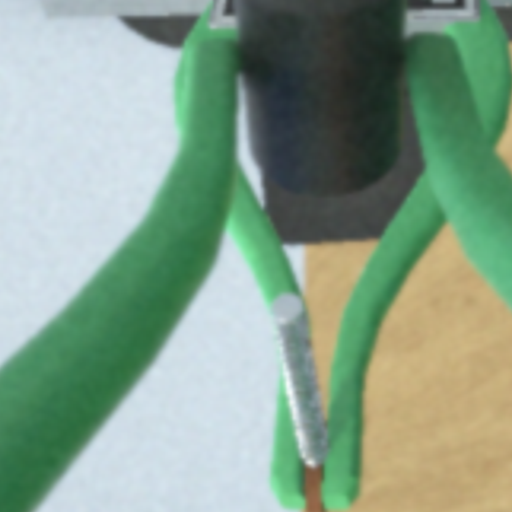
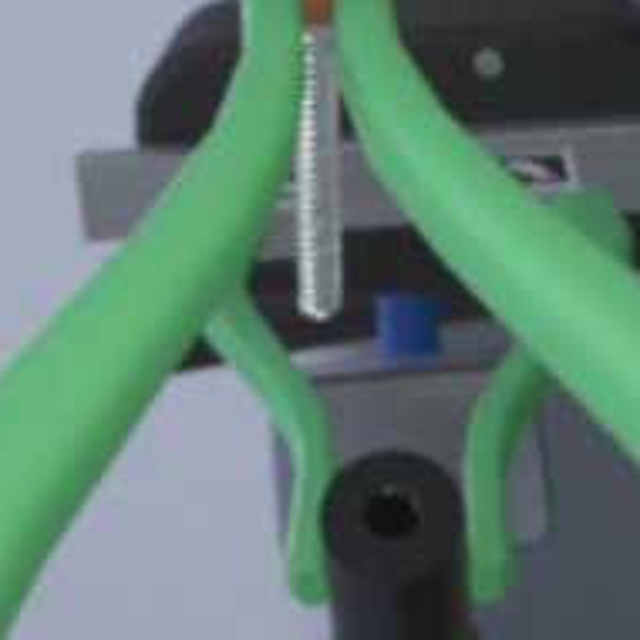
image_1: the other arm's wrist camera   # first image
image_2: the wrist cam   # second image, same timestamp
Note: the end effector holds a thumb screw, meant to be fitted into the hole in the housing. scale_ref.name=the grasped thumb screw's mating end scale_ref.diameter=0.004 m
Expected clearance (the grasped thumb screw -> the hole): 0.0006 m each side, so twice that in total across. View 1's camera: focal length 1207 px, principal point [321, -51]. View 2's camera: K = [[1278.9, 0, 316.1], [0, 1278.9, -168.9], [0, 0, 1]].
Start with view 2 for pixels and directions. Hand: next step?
Tilt the thumb screw's back end 4° left, pivoting on its tip. Move the thumb screw 5 mm right. Then slide it straight in.

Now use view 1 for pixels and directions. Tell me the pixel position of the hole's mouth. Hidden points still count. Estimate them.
[325, 135]

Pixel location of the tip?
[287, 306]

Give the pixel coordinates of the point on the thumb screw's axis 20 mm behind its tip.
[305, 400]

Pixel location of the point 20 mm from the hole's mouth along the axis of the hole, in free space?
[329, 258]

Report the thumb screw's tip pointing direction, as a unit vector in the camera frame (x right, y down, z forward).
[-0.09, -0.77, -0.63]

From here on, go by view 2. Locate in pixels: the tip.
[320, 303]

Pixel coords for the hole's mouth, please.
[391, 512]

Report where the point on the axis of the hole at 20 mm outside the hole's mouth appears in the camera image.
[379, 370]

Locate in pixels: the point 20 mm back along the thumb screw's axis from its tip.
[316, 129]

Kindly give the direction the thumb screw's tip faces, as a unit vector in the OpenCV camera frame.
[0.02, 0.91, 0.40]

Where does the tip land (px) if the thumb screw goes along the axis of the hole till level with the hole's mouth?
[343, 514]

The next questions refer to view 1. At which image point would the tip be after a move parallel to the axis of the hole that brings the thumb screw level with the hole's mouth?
[274, 137]

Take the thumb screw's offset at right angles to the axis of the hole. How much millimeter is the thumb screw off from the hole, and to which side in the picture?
5 mm to the left

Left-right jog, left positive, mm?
-5 mm
